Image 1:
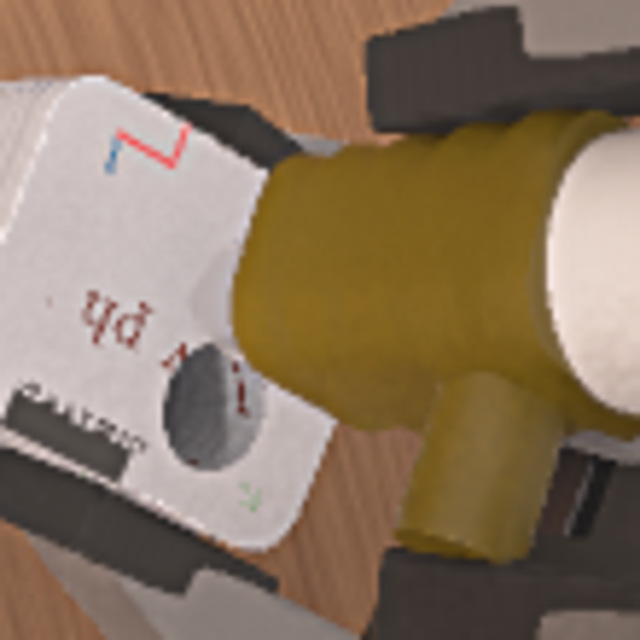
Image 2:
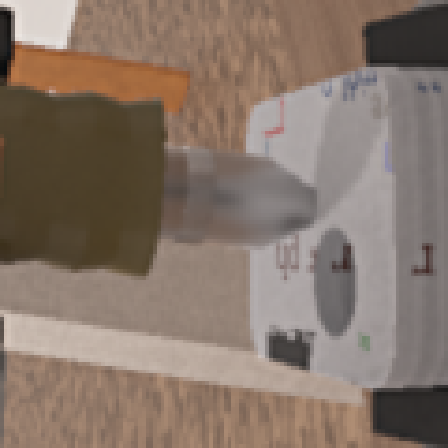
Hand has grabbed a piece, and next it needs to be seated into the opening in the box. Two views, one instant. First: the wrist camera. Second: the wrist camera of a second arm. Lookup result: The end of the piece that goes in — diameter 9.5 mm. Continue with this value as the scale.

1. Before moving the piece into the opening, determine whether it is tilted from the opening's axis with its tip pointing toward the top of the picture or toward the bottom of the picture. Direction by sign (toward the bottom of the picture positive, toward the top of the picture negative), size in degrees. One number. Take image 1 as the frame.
7

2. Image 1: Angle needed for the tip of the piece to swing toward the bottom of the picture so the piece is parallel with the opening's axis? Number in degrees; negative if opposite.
-7

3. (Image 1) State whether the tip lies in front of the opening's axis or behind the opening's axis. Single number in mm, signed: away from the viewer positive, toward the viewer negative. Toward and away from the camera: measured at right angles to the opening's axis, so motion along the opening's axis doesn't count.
-3

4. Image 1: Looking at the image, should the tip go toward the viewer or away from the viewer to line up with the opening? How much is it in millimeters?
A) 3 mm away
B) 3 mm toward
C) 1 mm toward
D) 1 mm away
A
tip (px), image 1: (209, 303)
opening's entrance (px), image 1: (214, 407)
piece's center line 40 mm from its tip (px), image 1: (537, 279)
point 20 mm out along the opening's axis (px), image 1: (357, 444)
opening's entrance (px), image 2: (334, 282)
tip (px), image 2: (311, 208)
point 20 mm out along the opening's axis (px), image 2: (146, 288)
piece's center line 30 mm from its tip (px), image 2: (30, 178)
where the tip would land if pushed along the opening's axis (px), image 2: (314, 208)
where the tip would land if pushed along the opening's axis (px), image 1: (206, 303)

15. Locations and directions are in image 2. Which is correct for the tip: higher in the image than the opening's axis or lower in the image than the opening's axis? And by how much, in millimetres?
higher, 7 mm

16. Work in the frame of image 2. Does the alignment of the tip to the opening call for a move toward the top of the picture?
no
